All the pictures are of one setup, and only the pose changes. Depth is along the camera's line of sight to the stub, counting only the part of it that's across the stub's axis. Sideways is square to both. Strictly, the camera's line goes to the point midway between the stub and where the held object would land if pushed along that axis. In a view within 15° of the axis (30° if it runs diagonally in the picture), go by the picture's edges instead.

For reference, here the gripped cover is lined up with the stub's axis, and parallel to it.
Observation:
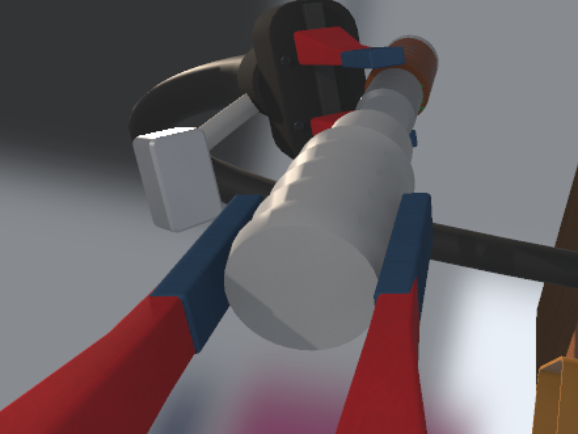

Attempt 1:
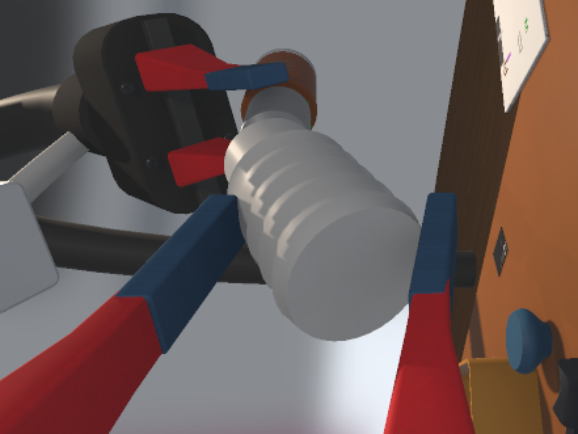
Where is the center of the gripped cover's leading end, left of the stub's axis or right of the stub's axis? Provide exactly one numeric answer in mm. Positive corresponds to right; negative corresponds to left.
0.0
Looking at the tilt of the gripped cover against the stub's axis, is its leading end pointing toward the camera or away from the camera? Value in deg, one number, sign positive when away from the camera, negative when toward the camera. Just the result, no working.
5
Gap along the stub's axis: 12.4 mm
